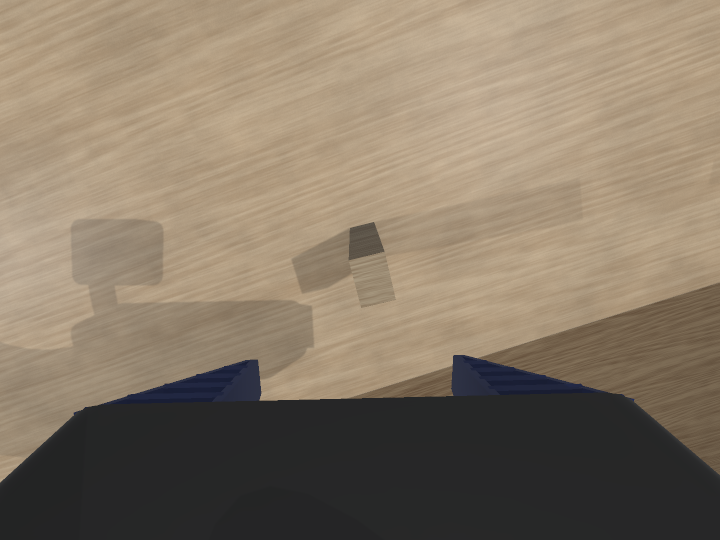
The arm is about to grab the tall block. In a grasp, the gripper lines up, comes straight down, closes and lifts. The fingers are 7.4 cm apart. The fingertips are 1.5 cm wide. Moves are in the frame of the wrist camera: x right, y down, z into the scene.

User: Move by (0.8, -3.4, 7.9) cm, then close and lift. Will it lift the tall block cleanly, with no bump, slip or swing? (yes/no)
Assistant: no

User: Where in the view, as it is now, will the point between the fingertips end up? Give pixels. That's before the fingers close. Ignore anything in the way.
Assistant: (370, 279)

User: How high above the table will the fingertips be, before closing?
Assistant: 12.0 cm
